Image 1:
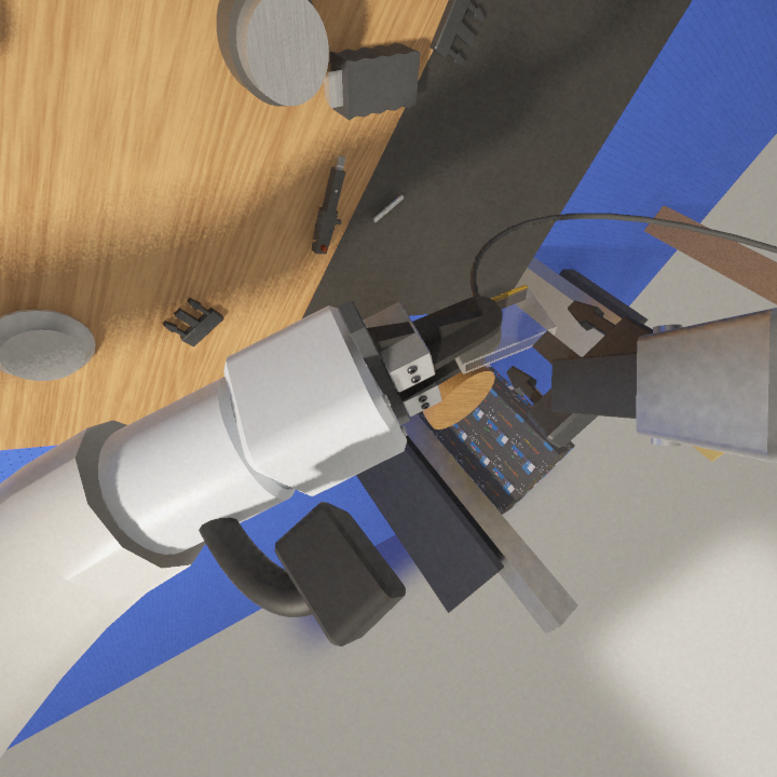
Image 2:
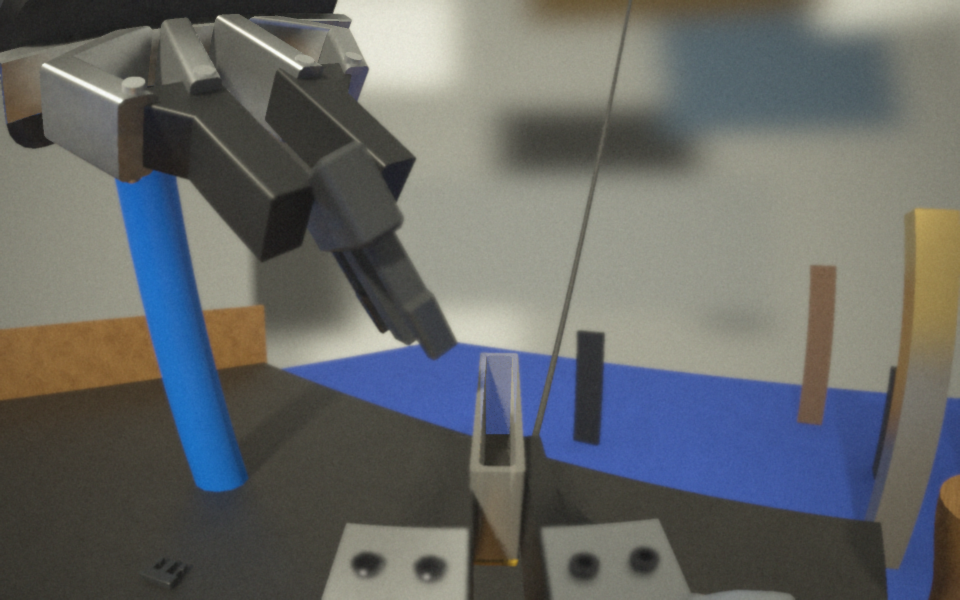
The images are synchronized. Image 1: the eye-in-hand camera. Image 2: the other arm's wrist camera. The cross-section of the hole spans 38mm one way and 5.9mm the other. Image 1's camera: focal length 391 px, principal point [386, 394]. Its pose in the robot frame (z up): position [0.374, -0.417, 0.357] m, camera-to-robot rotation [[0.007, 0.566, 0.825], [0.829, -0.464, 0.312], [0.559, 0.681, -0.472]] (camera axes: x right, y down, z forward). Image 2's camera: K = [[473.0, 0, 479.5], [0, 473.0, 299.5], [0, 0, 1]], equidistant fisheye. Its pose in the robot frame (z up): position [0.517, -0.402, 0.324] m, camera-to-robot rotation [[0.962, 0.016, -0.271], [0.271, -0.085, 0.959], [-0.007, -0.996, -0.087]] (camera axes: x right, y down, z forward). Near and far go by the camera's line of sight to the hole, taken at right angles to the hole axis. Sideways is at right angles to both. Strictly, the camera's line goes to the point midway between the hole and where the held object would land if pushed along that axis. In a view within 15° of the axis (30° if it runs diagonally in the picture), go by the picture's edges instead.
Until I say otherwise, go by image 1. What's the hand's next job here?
Tilt the grasped object's tail end 8.7° left and 25.2° away from the camera, pivoting on its leading end. Twist it 34.2° clockwise, as seen from its tail end. Shift the grasped object 12 mm left and 13 mm away from the camera. Then slide it straight in.
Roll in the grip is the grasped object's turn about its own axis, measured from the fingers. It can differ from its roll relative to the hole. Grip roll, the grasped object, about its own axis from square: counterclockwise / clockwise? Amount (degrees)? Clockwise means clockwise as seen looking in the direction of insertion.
24.8° clockwise
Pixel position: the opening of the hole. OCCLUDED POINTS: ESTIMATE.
[508, 351]
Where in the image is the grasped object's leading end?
[543, 341]
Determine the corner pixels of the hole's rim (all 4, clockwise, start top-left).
[465, 364], [553, 329], [550, 337], [465, 371]
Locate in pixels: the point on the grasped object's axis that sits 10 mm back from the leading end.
[558, 354]
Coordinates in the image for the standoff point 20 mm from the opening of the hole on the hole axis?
[532, 390]
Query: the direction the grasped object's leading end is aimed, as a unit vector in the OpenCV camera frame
[-0.19, -0.55, 0.82]
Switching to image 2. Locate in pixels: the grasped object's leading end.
[412, 336]
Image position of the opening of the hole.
[498, 401]
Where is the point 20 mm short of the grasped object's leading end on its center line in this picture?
[360, 248]
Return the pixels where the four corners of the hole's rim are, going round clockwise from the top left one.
[486, 355], [512, 355], [516, 466], [478, 466]
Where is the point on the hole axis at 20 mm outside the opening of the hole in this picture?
[500, 304]
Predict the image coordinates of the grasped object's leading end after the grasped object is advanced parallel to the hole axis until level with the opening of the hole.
[415, 381]
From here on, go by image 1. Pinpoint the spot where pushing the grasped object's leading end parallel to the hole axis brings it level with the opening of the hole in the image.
[528, 320]
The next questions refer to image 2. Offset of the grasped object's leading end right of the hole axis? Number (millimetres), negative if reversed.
-16
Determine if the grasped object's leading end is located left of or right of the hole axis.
Left
